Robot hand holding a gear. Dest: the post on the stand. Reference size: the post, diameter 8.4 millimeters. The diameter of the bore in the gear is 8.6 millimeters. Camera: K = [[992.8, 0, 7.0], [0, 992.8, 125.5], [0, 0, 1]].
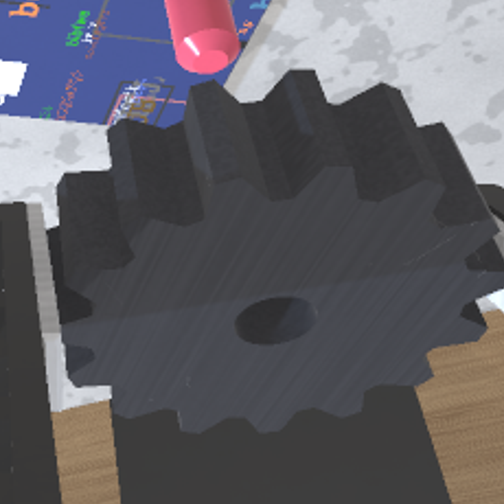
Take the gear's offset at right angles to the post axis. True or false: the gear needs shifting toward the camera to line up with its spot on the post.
False
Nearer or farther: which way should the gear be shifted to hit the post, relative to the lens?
Farther
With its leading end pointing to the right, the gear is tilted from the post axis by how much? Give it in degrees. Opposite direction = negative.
-1.6
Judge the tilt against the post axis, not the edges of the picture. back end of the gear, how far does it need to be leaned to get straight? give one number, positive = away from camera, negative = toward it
+6.4°
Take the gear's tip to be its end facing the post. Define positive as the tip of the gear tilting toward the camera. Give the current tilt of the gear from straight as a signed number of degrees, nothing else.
-6.4
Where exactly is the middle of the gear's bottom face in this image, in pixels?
[249, 224]
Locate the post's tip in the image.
[210, 62]
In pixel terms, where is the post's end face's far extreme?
[213, 73]
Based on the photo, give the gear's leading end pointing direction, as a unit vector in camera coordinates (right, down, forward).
[-0.03, -0.70, 0.72]
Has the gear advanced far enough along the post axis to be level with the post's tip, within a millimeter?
No
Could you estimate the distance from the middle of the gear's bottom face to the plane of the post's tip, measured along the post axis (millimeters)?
25.8
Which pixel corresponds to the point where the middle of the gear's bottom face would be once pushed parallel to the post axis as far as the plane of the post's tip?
[209, 58]
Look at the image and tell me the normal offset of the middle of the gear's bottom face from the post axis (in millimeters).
0.8
